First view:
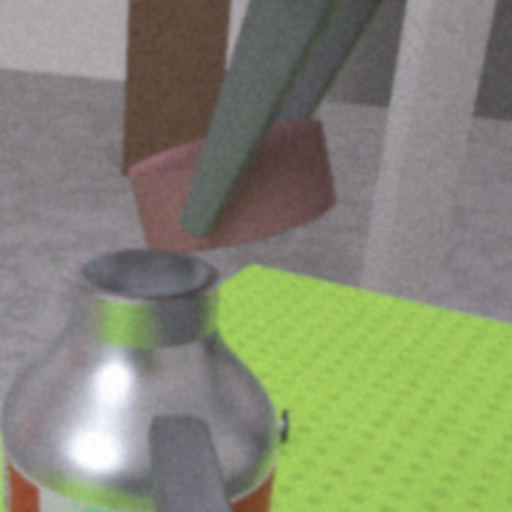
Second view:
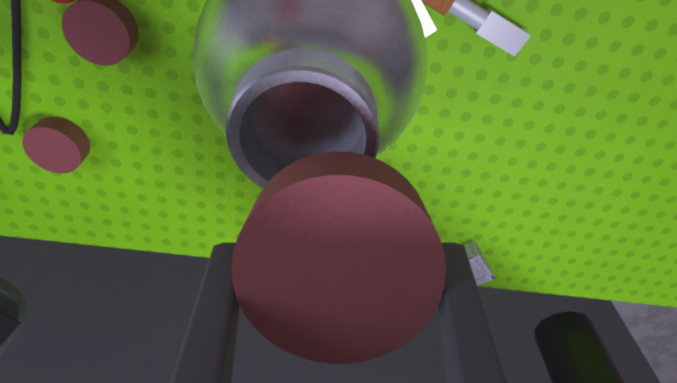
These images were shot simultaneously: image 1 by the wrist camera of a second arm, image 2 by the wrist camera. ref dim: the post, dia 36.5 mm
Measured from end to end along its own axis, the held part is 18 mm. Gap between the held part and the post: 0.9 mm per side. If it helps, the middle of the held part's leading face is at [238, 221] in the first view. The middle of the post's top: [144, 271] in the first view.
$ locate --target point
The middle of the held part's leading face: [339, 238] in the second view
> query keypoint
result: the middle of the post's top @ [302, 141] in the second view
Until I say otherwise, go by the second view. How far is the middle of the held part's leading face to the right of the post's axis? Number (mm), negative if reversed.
9.8
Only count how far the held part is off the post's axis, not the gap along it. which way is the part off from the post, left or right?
right
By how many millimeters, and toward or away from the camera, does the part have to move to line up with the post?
18.6 mm toward the camera.
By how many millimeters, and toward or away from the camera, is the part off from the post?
18.6 mm away from the camera.
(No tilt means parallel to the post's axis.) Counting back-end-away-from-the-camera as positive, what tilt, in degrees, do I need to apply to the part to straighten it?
17.4 degrees
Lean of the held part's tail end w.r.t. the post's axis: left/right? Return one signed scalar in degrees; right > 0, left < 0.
-1.5
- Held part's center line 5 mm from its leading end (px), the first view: [233, 201]
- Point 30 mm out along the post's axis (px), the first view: [150, 148]
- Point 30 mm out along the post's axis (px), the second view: [292, 225]
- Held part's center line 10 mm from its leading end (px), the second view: [338, 258]
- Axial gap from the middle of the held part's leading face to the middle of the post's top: 13.0 mm
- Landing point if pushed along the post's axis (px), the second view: [339, 204]
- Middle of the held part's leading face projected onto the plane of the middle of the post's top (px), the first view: [233, 273]
